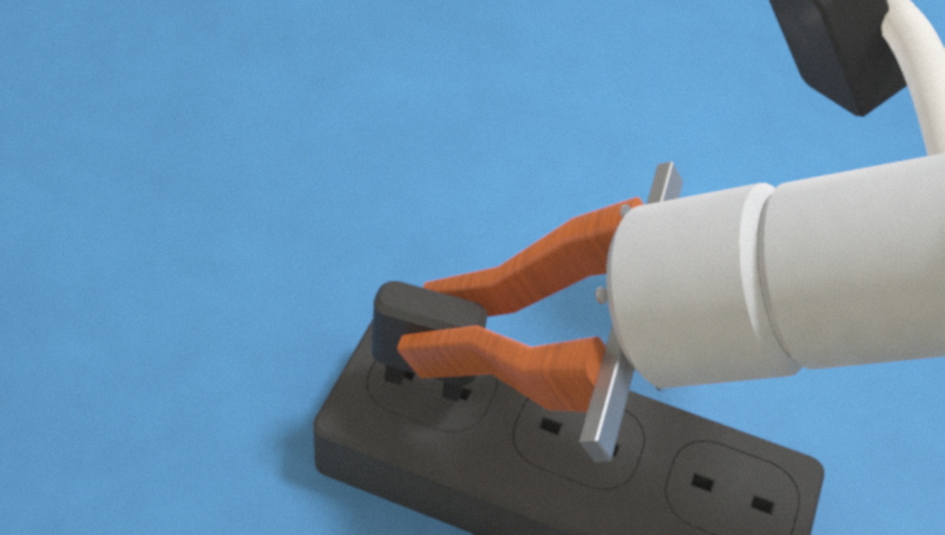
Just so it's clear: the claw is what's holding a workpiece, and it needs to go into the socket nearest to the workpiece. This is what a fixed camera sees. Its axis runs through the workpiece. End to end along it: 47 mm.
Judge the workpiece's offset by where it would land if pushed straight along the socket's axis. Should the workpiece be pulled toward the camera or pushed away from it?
pushed
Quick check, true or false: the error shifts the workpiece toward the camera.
True
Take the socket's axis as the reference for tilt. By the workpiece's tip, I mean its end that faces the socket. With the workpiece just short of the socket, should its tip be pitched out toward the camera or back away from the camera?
Back away from the camera
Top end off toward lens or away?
away
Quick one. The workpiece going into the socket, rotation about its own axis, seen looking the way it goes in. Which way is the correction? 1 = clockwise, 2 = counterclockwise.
1
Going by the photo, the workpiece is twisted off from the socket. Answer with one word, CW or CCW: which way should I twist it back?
CW
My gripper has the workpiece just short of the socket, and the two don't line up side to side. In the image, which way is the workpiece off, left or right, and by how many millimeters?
Left, 3.3 mm
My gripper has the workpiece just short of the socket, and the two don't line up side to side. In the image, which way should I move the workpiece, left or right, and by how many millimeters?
Right, 3.3 mm
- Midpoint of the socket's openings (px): [432, 381]
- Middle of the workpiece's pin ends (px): [422, 388]
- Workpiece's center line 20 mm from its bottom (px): [426, 353]
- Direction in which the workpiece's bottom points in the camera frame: [-0.09, 0.68, 0.73]
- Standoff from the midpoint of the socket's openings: 3.8 mm
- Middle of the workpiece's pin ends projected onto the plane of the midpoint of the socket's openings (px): [422, 393]
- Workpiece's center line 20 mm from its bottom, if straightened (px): [425, 355]
